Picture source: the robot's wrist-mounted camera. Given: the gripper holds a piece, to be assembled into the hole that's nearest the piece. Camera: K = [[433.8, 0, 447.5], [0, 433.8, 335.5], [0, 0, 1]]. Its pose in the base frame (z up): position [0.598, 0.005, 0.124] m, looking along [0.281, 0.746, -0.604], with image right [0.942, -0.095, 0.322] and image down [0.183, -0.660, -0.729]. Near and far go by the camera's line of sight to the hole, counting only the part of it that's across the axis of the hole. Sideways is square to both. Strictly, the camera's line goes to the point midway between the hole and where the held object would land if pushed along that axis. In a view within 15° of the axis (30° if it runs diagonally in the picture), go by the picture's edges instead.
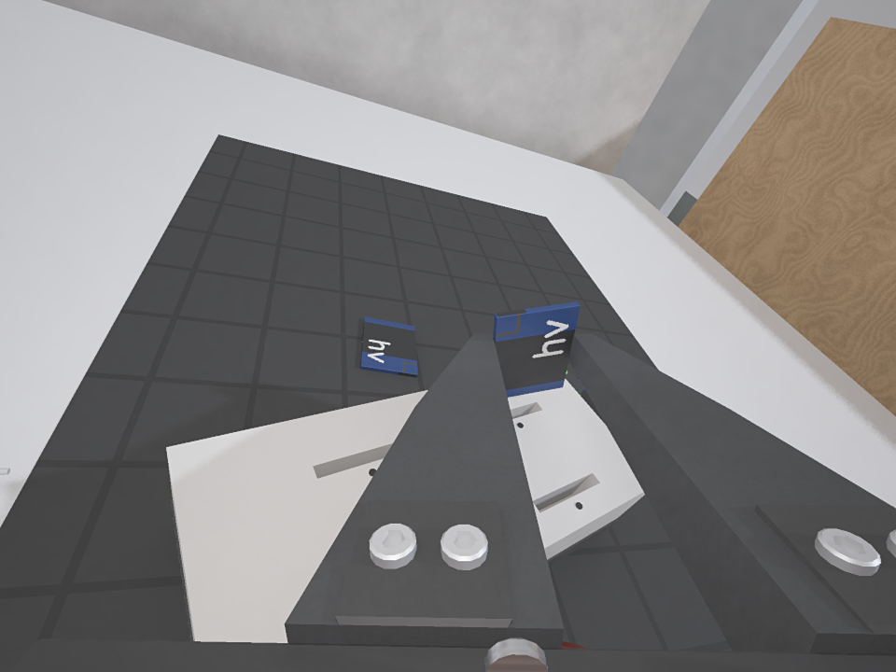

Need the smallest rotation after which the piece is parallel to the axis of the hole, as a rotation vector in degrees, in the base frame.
[3, 19, 0]
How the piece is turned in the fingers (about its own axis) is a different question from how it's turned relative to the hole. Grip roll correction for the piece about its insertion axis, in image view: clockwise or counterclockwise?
clockwise
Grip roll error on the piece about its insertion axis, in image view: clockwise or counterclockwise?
counterclockwise
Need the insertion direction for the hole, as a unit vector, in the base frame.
[0.00, 0.00, -1.00]
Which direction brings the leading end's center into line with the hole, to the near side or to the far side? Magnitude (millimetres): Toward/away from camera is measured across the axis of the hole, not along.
Near side, 7.0 mm
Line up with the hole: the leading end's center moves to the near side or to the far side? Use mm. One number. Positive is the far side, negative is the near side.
-7.0
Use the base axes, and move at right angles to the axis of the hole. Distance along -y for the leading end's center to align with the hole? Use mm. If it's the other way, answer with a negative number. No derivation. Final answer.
5.6
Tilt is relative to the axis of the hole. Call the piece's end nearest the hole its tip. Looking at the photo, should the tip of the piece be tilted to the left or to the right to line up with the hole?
To the left.
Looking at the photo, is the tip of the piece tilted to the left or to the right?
To the right.
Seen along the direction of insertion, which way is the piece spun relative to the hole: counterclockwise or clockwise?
It's spun clockwise.
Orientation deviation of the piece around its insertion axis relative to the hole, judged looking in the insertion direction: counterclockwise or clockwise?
clockwise
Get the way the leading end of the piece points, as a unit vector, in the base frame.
[0.33, -0.06, -0.94]
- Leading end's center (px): (526, 392)
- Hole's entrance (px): (511, 414)
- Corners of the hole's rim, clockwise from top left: (477, 418), (536, 401), (543, 409), (483, 428)
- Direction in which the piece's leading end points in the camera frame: [0.01, 0.78, 0.62]
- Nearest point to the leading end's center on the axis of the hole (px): (518, 404)
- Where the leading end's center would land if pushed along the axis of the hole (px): (519, 402)
